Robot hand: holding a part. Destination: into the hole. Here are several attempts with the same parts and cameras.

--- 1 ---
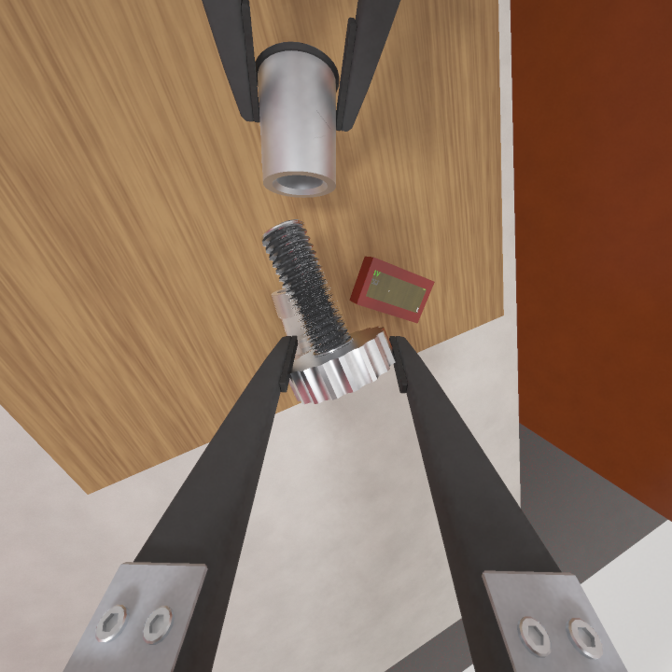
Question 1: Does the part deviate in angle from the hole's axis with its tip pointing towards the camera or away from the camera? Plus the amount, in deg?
6.5° away
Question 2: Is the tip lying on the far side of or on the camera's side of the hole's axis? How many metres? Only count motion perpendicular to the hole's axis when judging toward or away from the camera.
0.0095 m to the camera's side
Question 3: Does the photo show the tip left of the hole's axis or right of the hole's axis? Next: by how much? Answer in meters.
0.0085 m left
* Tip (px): (281, 230)
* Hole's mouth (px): (300, 186)
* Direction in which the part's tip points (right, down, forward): [-0.40, -0.91, -0.13]

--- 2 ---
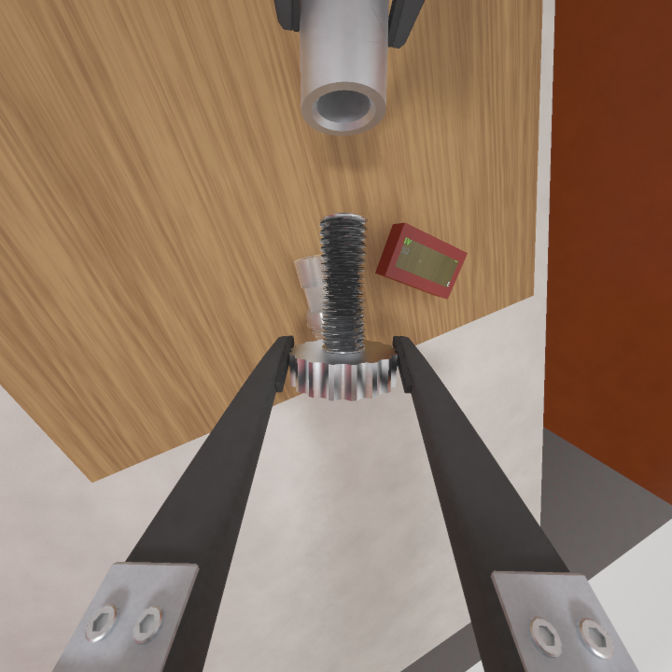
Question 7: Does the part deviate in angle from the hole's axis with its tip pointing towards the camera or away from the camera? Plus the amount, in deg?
0.0°
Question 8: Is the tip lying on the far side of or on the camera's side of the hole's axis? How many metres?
0.0000 m
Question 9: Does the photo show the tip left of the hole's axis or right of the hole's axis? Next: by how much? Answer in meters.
0.0000 m
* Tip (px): (343, 218)
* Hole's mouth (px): (343, 113)
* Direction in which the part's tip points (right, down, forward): [0.00, -0.98, -0.19]

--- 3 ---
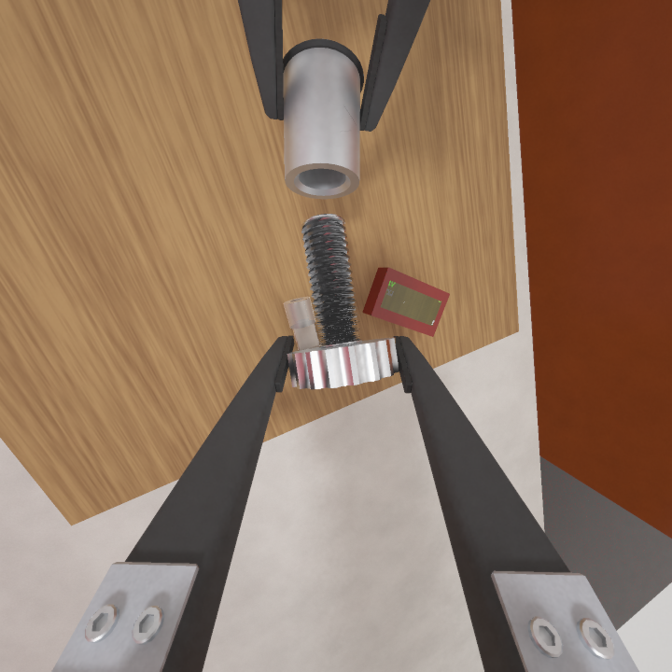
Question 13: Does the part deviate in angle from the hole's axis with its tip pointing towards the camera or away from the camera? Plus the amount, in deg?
5.7° away
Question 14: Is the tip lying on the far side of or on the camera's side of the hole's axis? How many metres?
0.0021 m to the far side
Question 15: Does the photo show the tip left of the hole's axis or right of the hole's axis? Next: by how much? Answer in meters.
0.0000 m
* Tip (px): (322, 223)
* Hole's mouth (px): (322, 183)
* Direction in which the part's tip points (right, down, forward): [-0.15, -0.99, 0.00]

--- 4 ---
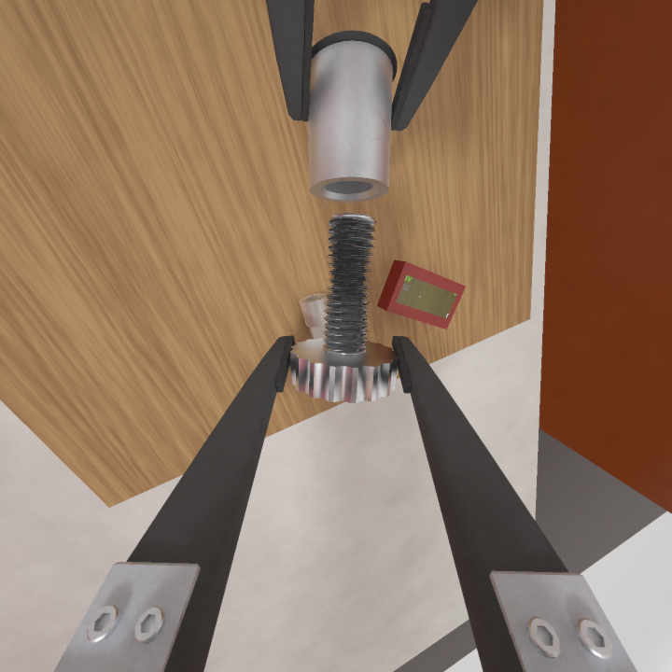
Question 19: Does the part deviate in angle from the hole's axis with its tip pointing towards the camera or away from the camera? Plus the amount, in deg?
0.2° towards
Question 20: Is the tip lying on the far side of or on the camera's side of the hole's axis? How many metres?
0.0036 m to the camera's side
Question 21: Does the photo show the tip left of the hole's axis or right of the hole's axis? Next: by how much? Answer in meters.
0.0014 m right
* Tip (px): (352, 218)
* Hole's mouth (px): (348, 191)
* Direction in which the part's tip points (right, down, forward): [0.05, -0.98, -0.22]

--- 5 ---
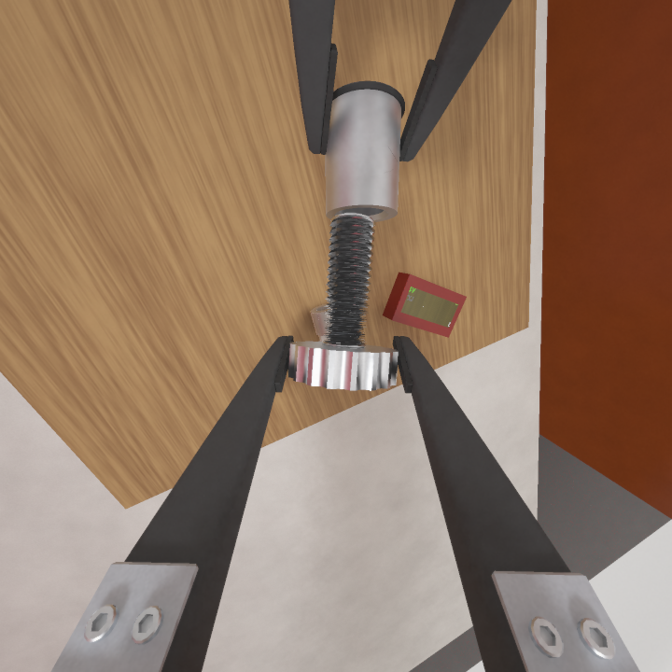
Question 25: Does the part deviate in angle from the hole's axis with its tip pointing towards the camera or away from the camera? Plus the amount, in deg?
8.7° away
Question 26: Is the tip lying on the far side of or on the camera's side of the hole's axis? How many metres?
0.0052 m to the camera's side
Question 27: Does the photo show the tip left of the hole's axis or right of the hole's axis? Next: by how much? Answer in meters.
0.0036 m left
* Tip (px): (353, 221)
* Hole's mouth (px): (361, 215)
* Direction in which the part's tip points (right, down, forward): [0.07, -1.00, -0.04]

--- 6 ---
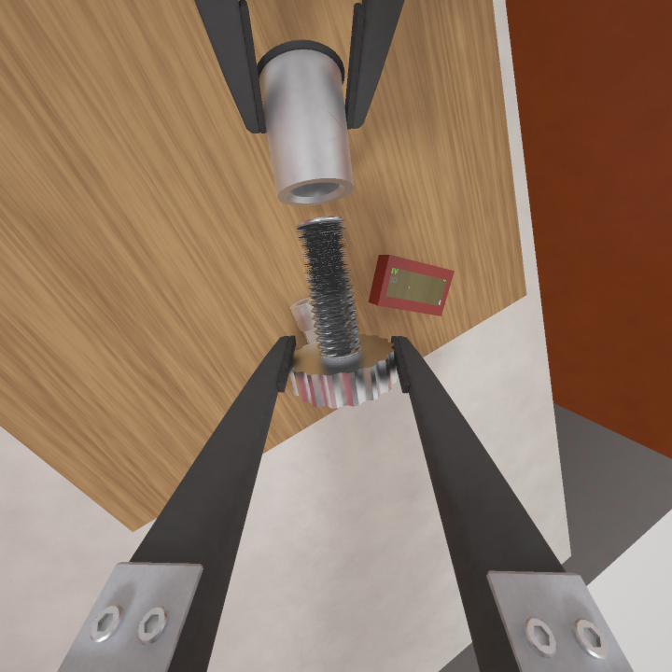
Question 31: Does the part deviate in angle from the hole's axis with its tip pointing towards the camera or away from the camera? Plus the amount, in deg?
5.8° towards
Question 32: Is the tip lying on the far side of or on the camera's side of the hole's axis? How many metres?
0.0104 m to the camera's side
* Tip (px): (319, 220)
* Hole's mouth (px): (315, 193)
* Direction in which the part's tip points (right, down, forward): [-0.15, -0.94, -0.29]

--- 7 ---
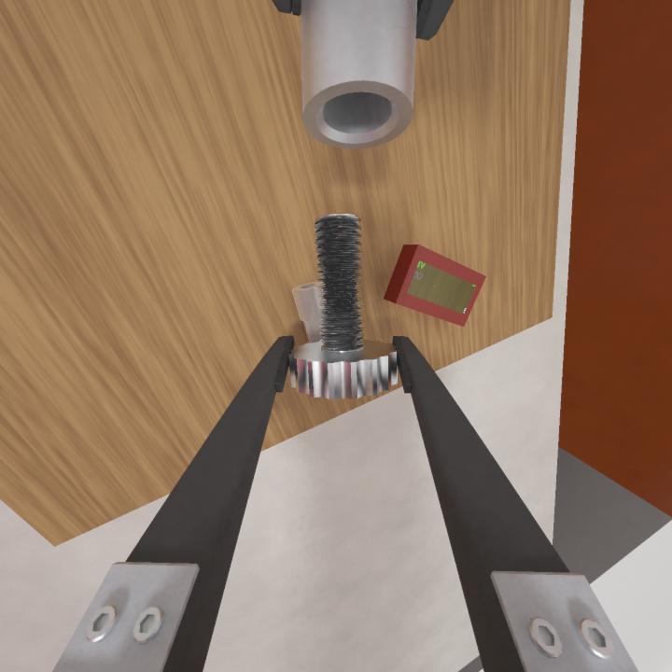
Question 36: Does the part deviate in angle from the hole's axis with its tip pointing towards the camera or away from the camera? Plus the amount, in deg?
0.8° away
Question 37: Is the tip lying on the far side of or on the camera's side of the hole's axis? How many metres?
0.0278 m to the far side
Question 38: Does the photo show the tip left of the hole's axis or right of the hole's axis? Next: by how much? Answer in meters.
0.0066 m left
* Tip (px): (337, 219)
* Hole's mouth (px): (356, 121)
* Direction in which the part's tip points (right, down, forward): [-0.04, -0.99, -0.16]

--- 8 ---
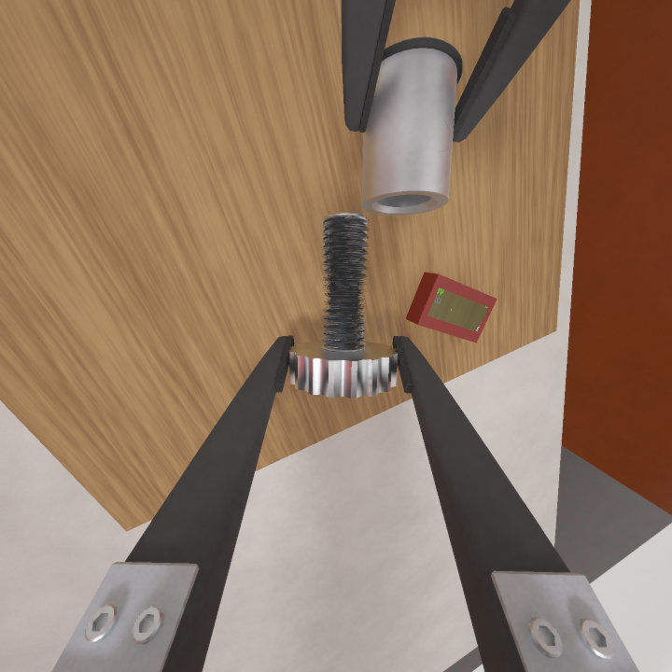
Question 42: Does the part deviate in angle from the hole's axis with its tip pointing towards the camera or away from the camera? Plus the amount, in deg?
2.5° away
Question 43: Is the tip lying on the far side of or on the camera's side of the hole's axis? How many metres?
0.0048 m to the far side
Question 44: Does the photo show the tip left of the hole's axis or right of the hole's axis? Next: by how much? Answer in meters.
0.0228 m left
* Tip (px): (345, 219)
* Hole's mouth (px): (403, 205)
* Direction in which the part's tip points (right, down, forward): [0.02, -0.99, -0.15]
